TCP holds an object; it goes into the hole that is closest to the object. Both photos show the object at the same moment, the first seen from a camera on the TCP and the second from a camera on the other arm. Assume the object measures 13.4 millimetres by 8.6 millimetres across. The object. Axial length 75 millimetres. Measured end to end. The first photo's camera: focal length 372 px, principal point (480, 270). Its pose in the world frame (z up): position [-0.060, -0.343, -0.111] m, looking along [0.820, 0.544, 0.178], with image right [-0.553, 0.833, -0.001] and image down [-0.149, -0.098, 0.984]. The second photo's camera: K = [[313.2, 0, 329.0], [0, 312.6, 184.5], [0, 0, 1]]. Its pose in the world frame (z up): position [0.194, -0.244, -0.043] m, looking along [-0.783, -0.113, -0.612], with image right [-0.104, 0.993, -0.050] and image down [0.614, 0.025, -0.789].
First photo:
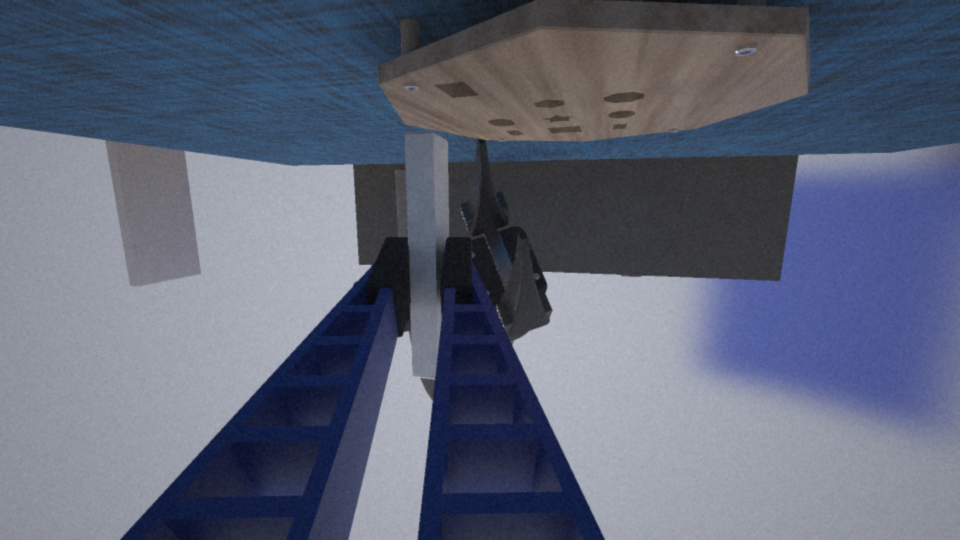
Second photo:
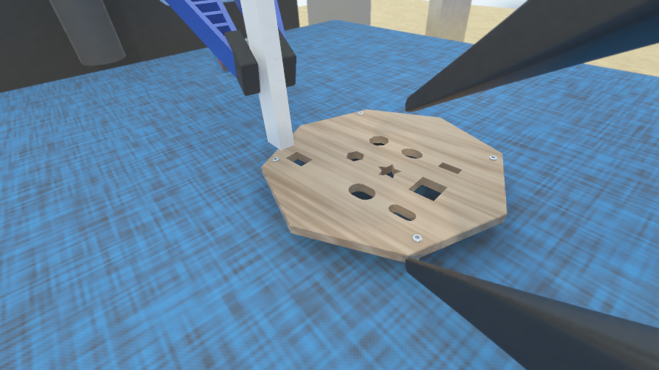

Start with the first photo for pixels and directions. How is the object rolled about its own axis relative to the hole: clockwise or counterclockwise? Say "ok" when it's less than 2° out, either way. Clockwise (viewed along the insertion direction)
Clockwise
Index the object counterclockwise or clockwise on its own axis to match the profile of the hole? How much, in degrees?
Counterclockwise, 6°
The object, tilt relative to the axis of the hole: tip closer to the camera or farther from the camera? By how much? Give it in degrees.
Farther, 1°
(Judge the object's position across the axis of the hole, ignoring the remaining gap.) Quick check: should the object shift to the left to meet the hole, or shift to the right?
It should shift to the right.
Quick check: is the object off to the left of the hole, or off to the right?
It's off to the left.
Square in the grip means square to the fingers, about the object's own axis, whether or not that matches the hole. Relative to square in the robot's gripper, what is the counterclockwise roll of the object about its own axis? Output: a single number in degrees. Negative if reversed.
+14
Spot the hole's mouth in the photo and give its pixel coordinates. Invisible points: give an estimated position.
(457, 90)
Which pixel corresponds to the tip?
(427, 135)
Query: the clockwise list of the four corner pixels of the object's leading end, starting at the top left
(408, 132), (431, 130), (444, 138), (423, 139)
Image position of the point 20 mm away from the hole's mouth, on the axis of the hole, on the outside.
(458, 160)
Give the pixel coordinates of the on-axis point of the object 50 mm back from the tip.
(430, 297)
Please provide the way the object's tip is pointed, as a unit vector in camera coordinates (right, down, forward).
[0.00, -0.99, -0.17]
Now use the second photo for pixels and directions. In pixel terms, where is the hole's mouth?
(299, 158)
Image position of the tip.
(281, 144)
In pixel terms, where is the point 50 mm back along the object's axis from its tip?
(265, 50)
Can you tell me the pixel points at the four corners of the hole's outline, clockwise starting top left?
(285, 158), (296, 151), (312, 159), (301, 166)
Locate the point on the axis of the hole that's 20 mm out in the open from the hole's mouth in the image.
(295, 128)
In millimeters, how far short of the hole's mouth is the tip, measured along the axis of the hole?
12.7 mm
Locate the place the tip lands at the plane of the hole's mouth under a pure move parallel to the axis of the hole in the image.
(284, 163)
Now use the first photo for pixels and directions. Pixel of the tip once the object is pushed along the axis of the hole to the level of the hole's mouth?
(426, 90)
